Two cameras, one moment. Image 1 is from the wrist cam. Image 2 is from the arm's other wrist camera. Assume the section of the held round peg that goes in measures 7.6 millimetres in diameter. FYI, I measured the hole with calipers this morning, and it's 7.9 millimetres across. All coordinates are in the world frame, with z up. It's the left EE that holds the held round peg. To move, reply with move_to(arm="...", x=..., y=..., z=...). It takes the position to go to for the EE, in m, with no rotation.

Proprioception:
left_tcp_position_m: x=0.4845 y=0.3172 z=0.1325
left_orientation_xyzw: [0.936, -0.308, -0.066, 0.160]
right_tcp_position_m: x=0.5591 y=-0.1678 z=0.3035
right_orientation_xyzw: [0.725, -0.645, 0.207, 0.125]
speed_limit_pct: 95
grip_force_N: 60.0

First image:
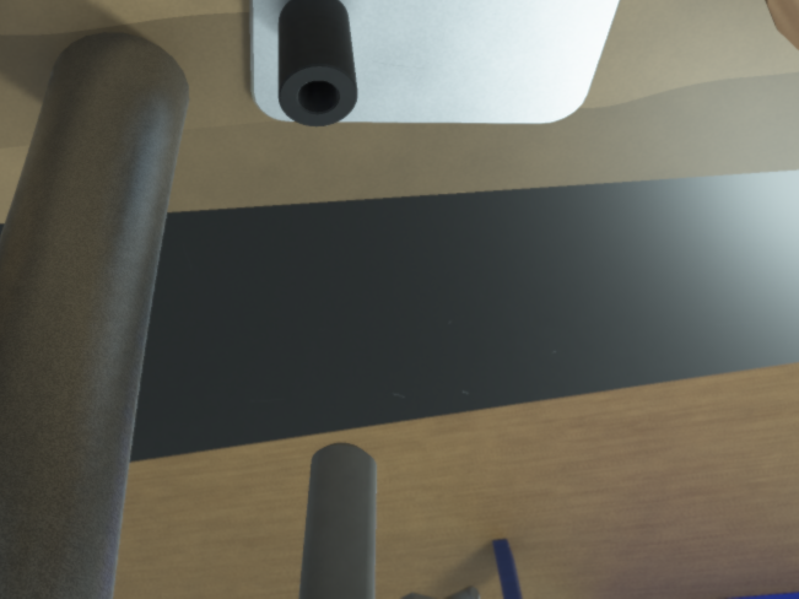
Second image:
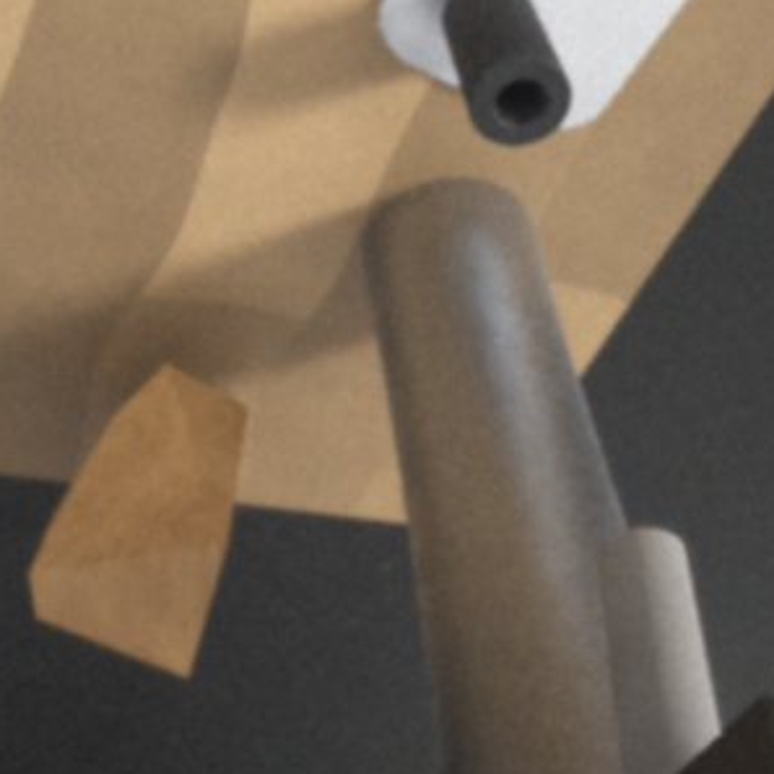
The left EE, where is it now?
x=0.4845 y=0.3172 z=0.1325
